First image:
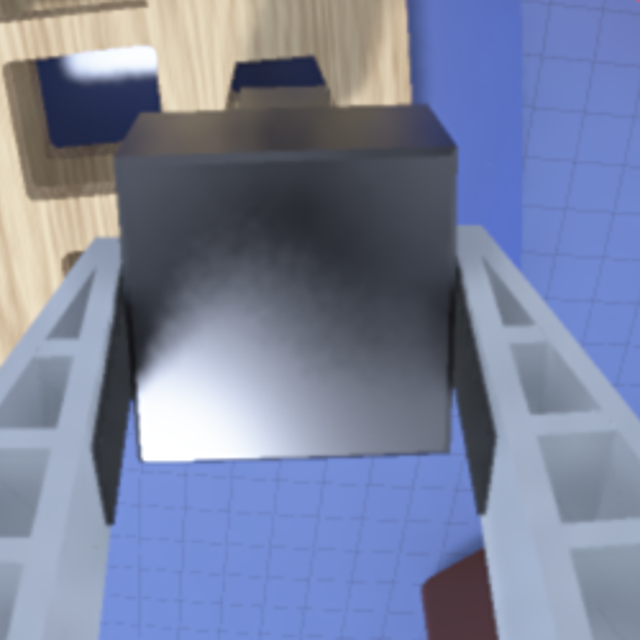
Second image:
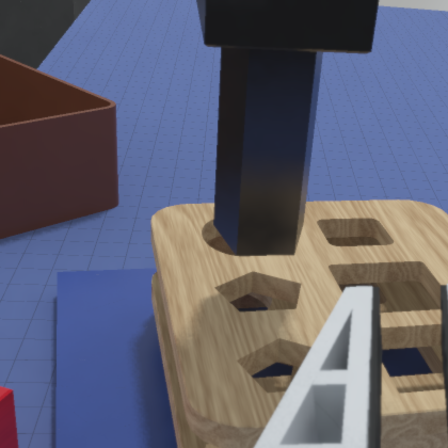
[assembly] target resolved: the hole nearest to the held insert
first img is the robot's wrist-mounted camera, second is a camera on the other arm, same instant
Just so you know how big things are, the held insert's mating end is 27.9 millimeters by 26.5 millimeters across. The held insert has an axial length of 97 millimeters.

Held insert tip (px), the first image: (285, 144)
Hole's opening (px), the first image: (279, 109)
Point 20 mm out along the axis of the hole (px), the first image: (280, 143)
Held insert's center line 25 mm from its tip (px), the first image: (286, 173)
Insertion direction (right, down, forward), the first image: [0.03, -0.46, 0.89]
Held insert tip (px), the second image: (260, 232)
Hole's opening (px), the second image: (261, 292)
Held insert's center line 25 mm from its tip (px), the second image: (266, 161)
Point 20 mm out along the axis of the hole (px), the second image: (264, 234)
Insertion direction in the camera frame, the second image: [-0.10, 0.89, 0.45]
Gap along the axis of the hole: 20.5 mm
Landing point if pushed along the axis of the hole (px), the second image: (257, 292)
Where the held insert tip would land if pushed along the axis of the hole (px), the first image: (284, 109)
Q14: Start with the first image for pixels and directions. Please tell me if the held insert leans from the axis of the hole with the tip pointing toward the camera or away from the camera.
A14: Away
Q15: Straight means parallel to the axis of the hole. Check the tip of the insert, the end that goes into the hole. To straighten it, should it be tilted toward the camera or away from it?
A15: Toward the camera
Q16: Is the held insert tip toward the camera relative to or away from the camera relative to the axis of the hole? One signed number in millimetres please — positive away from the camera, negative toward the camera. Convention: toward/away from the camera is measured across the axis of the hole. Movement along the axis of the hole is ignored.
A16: -0.1
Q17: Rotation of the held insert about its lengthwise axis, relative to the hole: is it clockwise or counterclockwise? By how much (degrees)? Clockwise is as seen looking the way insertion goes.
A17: Clockwise, 3°
